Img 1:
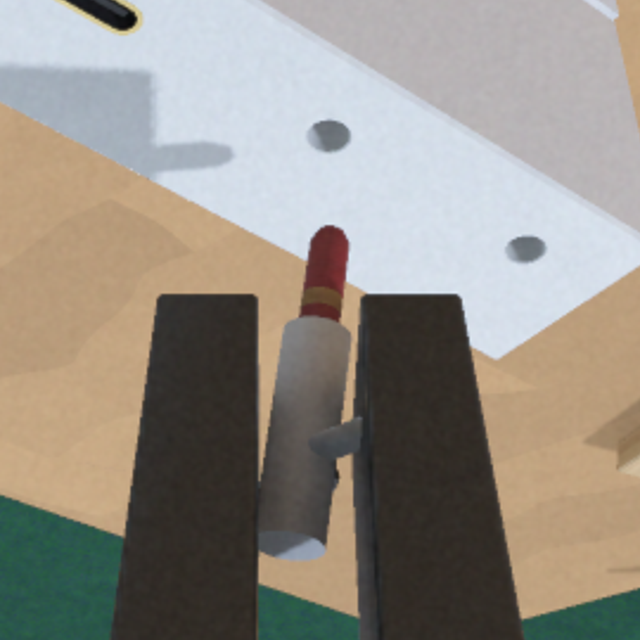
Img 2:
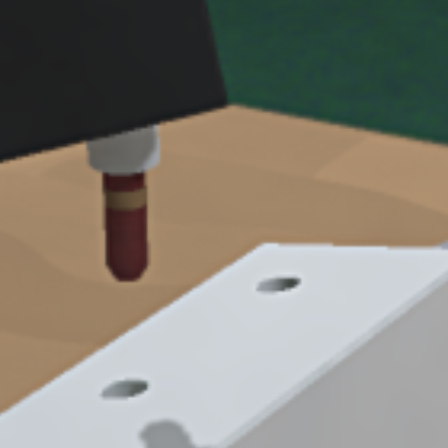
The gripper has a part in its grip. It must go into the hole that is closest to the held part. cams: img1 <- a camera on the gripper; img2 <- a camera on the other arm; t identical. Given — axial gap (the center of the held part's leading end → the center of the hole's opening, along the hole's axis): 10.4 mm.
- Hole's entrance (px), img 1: (328, 137)
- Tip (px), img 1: (331, 233)
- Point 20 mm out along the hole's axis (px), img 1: (334, 298)
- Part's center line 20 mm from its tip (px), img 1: (305, 424)
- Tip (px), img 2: (127, 275)
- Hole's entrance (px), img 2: (124, 389)
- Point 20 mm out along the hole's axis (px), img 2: (83, 177)
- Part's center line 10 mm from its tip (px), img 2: (124, 171)
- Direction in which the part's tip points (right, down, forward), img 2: [0.08, 0.91, 0.42]
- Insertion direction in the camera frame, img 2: [0.21, 0.94, 0.28]
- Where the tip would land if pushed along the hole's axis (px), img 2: (148, 384)
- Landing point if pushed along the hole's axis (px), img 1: (328, 153)
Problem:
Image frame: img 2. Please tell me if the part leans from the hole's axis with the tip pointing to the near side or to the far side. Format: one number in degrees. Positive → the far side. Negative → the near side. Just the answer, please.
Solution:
8
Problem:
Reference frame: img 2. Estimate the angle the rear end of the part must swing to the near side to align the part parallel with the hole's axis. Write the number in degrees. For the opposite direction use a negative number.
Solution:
-8
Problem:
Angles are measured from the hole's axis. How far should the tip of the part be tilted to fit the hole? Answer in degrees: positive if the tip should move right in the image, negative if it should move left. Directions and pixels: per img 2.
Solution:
+8°
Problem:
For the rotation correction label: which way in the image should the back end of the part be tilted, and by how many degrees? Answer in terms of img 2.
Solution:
Left, 8°
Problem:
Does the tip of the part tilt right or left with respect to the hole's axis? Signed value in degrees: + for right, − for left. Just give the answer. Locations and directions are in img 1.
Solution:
8
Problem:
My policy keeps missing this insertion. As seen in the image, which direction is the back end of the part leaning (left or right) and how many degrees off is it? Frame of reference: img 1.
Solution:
Left, 8 degrees
